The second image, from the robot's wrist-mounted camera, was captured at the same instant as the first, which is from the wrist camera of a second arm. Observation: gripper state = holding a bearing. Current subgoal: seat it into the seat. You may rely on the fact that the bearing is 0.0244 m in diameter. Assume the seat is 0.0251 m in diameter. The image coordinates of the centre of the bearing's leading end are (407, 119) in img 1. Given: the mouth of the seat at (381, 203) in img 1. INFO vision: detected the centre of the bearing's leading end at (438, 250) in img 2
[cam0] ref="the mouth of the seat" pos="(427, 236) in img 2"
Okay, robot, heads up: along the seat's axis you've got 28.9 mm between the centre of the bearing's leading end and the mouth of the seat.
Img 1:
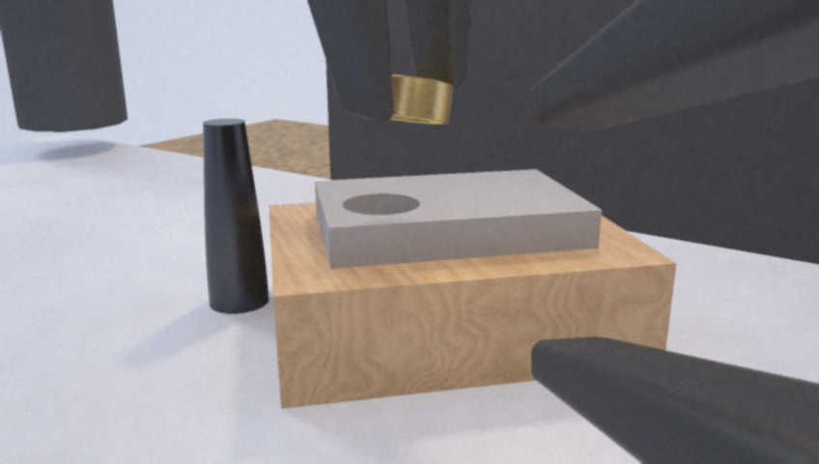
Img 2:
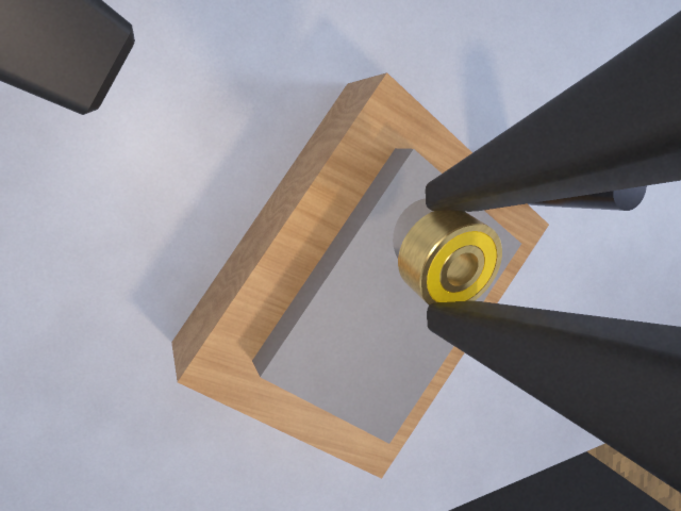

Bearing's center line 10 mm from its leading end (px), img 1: (411, 84)
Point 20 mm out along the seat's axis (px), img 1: (380, 142)
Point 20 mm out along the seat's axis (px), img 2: (462, 248)
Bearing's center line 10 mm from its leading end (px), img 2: (460, 268)
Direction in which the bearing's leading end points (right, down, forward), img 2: [-0.40, -0.44, 0.80]
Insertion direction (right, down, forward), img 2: [-0.36, -0.21, 0.91]
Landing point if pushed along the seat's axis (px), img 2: (389, 232)
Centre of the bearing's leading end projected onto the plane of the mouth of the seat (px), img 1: (408, 213)
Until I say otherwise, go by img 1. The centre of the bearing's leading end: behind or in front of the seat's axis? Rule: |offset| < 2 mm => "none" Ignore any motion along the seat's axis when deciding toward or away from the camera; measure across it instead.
In front
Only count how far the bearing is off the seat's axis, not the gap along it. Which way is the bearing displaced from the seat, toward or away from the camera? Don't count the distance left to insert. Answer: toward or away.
toward
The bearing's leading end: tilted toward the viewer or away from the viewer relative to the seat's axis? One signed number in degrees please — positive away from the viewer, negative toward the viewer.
-13
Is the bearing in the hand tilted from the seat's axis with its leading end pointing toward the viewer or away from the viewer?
Toward
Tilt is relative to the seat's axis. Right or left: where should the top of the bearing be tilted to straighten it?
left
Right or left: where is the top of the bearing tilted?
right
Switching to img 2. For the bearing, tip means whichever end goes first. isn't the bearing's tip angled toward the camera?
yes
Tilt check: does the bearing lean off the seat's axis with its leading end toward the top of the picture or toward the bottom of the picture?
Up
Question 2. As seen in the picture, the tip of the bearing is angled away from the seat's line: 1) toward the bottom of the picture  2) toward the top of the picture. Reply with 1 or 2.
2
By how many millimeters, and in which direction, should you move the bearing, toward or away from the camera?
14 mm away from the camera
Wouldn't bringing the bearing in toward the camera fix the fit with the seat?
No
